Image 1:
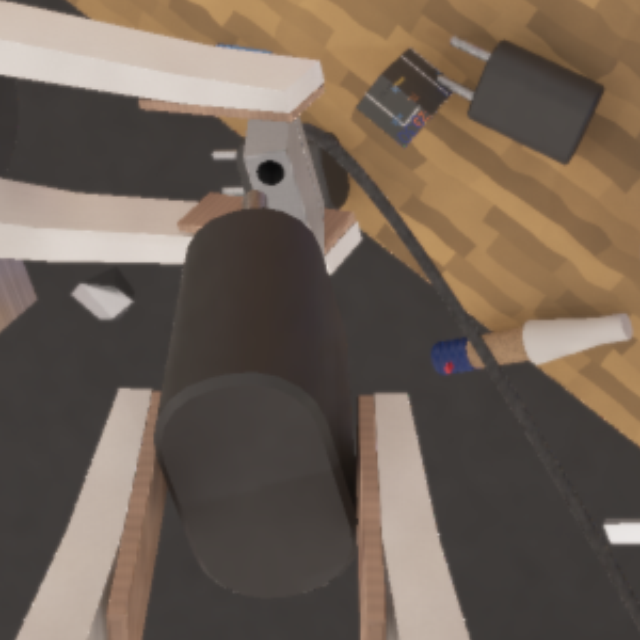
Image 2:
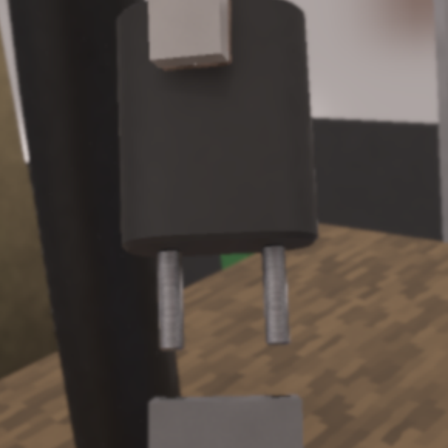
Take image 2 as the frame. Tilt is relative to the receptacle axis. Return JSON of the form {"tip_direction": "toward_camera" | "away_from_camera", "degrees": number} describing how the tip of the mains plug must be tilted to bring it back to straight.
{"tip_direction": "away_from_camera", "degrees": 2}

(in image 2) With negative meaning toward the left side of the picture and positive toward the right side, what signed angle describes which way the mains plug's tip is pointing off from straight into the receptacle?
+2°

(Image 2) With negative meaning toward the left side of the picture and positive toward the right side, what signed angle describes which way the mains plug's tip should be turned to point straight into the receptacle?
-2°

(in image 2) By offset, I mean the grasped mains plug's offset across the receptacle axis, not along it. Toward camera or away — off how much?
2.3 mm toward the camera.

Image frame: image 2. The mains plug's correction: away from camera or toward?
Away from the camera.
